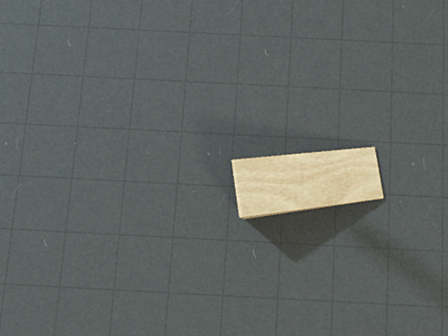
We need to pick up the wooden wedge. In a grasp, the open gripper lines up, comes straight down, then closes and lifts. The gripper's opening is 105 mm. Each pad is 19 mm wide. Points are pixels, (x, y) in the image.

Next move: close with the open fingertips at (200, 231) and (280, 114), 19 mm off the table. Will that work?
No.
